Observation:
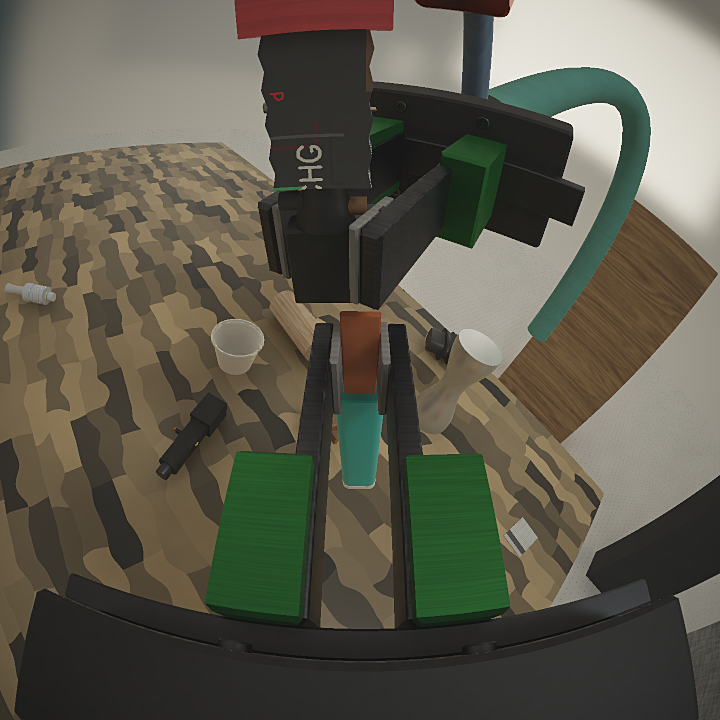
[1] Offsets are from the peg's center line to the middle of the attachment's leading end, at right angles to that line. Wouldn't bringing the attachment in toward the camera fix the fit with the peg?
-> Yes
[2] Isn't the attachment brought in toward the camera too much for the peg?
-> No
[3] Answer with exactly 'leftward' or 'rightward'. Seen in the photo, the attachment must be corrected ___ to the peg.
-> rightward
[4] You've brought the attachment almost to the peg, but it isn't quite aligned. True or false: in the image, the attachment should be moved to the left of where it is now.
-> False
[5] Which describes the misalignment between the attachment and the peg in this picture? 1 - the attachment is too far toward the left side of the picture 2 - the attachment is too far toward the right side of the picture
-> 1
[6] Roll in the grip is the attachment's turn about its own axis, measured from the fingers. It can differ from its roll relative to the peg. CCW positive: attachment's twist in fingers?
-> +29°
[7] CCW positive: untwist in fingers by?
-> -29°
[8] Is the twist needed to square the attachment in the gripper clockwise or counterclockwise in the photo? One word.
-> clockwise
